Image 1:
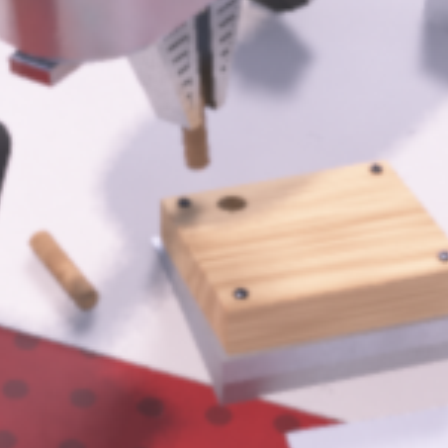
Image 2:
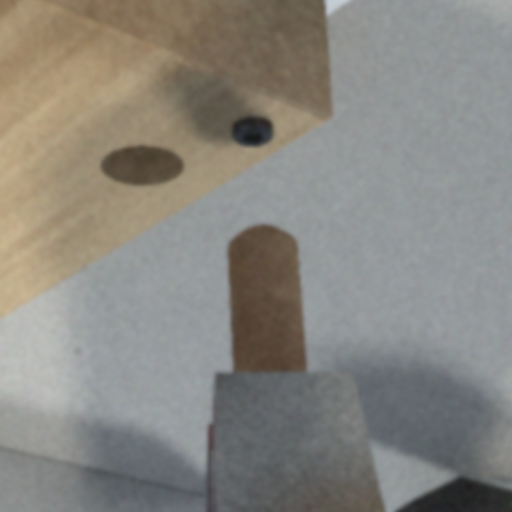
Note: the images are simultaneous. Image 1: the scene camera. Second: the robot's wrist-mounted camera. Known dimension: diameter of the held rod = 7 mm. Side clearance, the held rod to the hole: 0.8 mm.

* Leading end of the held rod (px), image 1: [198, 166]
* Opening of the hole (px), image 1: [232, 203]
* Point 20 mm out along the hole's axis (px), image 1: [231, 141]
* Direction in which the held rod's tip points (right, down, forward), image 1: [0.11, 0.82, 0.56]
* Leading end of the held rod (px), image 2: [261, 236]
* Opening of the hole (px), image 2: [142, 166]
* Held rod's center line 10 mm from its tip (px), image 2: [267, 325]
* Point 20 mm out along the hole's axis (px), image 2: [141, 349]
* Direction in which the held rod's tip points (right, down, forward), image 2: [0.00, -0.85, 0.53]
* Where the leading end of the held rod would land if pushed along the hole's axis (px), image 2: [259, 168]
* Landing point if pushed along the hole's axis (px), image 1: [198, 190]
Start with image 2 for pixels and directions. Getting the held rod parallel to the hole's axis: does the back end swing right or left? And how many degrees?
Left, 1 degree
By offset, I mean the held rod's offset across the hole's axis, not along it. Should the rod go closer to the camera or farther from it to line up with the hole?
Closer
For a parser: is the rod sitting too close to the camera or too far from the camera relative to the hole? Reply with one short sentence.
It is too far from the camera.
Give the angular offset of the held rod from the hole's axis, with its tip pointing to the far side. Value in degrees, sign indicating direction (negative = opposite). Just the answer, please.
6
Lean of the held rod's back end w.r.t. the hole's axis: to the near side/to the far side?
Near side
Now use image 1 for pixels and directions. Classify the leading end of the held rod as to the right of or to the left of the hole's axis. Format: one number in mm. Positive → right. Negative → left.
-9
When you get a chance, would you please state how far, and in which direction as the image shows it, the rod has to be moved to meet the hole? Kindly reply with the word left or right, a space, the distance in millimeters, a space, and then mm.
right 9 mm
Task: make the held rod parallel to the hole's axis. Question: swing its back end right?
Yes
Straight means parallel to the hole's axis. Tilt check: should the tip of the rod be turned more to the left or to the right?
left
